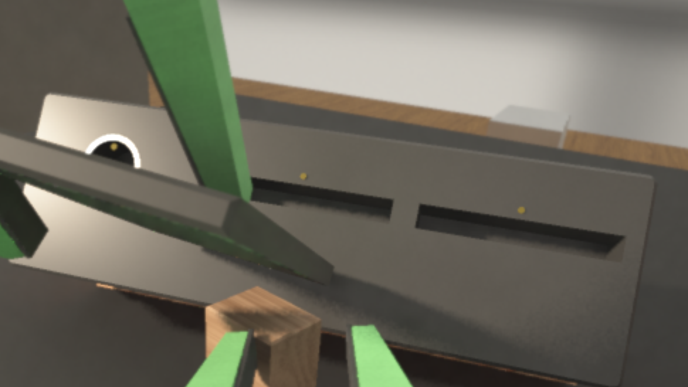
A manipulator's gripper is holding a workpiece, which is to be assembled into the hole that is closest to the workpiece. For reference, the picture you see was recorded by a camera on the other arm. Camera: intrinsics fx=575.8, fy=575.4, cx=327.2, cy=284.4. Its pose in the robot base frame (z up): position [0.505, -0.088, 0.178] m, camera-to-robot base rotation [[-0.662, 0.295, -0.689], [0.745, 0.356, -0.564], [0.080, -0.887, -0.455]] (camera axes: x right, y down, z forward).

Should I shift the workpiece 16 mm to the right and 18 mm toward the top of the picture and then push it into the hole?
Not yet. Roll the workpiece 6° anticlockwise, as seen from its tail end. Then make that move, and guide it straight in.

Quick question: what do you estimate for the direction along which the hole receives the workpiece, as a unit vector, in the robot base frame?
[-0.77, -0.39, -0.51]

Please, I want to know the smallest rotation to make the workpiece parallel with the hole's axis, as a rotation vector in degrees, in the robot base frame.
[0, 0, -1]

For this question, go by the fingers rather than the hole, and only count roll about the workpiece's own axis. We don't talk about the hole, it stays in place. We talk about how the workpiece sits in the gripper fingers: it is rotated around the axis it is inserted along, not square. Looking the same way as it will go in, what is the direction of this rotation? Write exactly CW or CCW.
CW

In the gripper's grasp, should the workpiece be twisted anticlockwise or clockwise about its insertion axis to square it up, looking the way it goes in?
Anticlockwise

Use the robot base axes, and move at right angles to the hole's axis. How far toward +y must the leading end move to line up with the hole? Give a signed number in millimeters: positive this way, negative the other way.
+6

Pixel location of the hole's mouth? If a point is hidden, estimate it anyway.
[299, 196]

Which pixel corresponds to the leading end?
[242, 249]

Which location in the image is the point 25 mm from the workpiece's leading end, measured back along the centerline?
[214, 236]

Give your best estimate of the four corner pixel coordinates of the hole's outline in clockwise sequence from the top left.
[215, 170], [394, 199], [389, 224], [210, 194]

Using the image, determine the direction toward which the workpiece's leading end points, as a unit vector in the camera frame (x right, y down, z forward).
[0.16, 0.08, 0.98]

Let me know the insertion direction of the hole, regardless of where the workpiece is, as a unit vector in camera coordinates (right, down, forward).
[0.18, 0.08, 0.98]

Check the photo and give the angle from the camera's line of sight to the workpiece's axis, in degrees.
20

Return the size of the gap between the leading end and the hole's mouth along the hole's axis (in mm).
9

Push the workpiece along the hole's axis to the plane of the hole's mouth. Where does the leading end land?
[251, 253]

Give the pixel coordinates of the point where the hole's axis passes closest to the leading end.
[292, 189]

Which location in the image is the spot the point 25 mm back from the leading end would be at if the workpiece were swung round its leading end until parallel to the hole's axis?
[213, 235]
